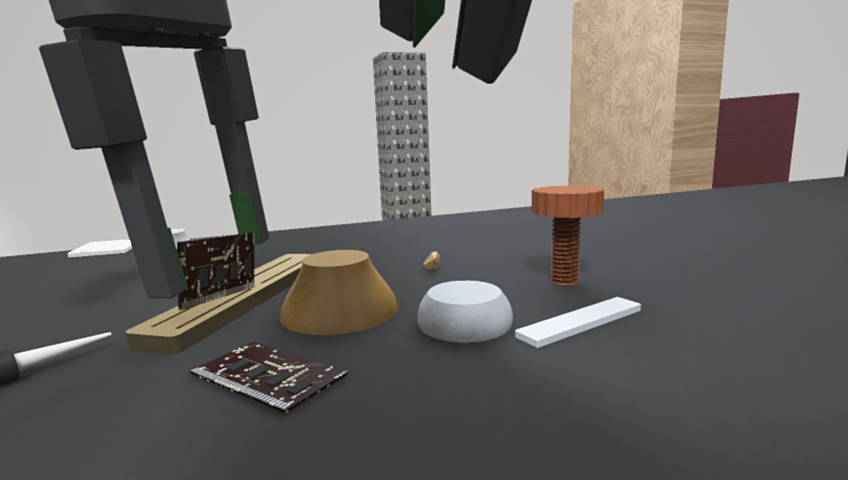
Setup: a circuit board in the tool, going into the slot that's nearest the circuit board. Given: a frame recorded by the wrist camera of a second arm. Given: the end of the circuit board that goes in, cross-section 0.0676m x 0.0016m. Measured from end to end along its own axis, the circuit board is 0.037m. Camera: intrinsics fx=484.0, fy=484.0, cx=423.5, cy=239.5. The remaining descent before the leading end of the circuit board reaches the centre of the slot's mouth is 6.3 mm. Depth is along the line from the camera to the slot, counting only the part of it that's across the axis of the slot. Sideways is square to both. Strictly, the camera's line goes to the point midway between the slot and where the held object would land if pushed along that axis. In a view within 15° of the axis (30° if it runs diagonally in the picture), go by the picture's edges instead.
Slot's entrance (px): (217, 306)
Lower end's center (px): (220, 297)
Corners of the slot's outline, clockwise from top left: (174, 328), (249, 288), (252, 288), (178, 328)
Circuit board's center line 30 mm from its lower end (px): (220, 248)
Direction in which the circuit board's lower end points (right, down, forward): [-0.04, 0.99, 0.10]
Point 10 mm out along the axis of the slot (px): (215, 291)
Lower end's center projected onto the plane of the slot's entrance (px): (221, 307)
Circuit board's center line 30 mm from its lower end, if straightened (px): (214, 249)

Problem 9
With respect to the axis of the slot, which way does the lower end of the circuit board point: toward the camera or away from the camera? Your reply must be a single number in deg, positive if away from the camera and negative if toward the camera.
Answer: -4

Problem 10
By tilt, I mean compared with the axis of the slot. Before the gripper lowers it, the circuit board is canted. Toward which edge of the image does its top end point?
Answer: Right

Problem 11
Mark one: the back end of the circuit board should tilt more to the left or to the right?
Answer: left

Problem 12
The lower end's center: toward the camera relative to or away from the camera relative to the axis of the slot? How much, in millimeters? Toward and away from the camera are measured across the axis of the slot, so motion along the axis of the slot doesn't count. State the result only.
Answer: Toward, 3.2 mm
